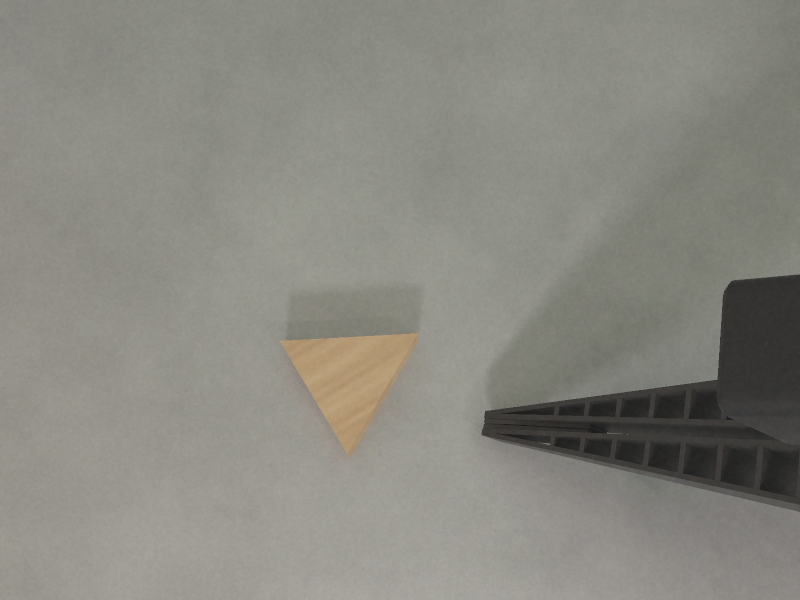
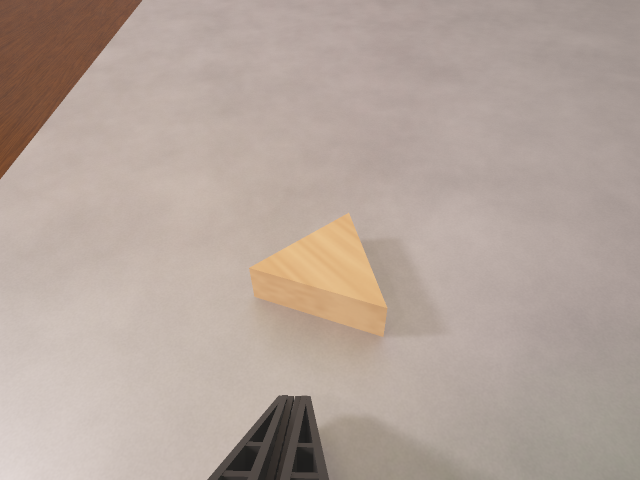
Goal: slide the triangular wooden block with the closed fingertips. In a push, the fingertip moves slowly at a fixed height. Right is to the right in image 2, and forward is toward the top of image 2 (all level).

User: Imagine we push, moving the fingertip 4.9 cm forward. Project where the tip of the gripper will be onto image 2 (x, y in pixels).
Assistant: [301, 277]

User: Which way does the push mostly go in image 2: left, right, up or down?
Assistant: up

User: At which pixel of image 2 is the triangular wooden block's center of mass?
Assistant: [327, 274]

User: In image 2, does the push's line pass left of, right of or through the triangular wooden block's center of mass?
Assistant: Left of it

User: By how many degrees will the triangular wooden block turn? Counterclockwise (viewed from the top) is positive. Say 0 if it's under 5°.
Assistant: -20
